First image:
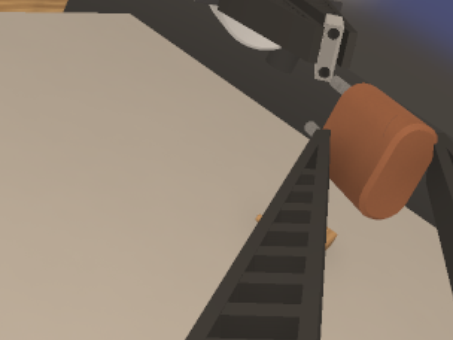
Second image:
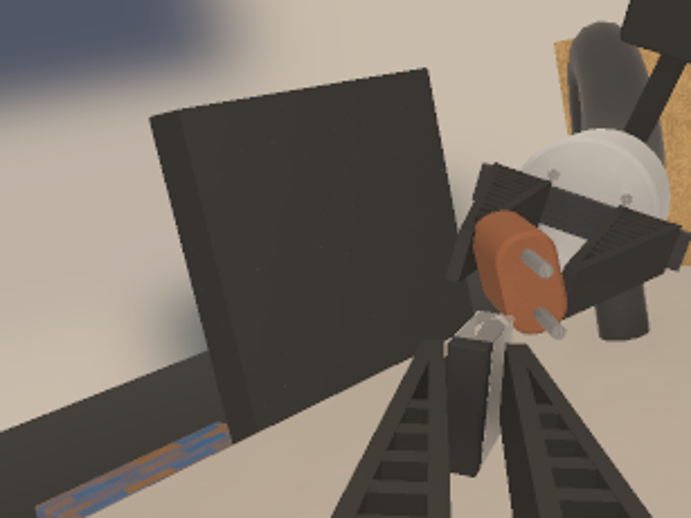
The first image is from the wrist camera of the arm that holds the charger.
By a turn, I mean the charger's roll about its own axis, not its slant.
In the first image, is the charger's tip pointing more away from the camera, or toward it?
away
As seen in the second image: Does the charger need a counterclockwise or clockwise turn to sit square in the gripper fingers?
clockwise
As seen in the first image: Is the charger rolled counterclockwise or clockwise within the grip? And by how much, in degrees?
clockwise, 32°
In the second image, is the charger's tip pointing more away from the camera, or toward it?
toward
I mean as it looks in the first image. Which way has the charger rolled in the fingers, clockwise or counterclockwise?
clockwise
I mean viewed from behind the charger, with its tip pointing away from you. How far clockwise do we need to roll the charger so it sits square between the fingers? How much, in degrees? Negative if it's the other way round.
-32
